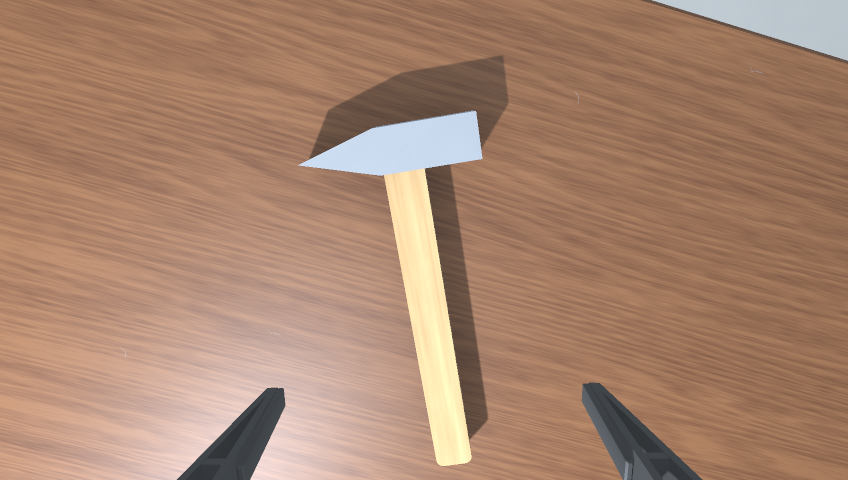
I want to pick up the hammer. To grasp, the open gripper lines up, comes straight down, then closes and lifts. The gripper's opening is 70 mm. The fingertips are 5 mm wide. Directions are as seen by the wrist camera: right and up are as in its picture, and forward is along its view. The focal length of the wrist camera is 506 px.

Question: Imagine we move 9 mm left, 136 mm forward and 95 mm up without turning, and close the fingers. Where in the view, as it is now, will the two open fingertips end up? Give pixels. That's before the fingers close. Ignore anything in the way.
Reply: (340, 124) and (479, 121)

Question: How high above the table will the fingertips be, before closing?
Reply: 7 mm

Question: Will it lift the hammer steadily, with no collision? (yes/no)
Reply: no

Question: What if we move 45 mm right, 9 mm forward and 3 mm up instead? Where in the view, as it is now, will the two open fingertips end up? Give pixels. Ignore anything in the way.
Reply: (471, 374) and (748, 370)

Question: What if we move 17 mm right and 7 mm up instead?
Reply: (355, 368) and (652, 363)
